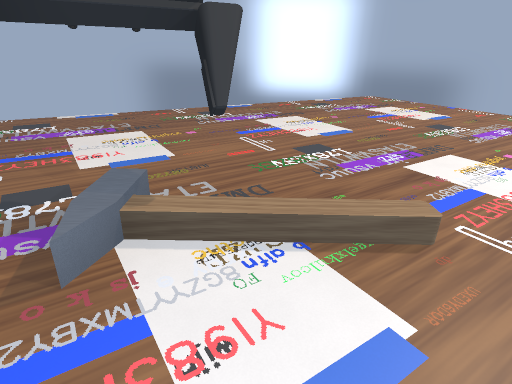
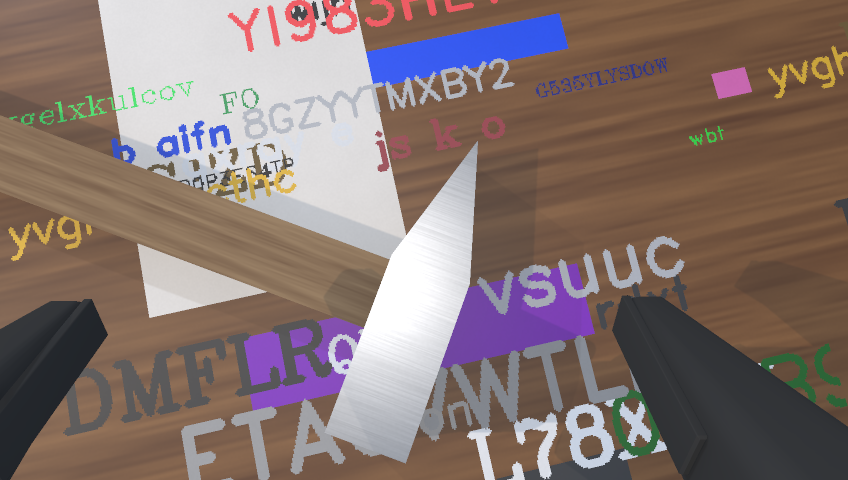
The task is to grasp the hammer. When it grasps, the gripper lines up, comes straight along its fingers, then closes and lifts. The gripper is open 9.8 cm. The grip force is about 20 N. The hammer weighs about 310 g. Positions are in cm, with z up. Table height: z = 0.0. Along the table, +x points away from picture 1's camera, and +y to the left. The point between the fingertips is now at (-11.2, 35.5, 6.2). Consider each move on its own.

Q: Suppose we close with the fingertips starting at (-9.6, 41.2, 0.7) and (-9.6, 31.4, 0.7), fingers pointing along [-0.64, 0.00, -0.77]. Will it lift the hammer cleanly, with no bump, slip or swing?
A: Yes.

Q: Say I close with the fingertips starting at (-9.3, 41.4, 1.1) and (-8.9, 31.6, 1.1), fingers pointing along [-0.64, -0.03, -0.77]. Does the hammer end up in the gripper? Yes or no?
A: Yes

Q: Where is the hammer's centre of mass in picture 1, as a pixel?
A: (128, 209)

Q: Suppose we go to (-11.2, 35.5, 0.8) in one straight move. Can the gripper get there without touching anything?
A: Yes.
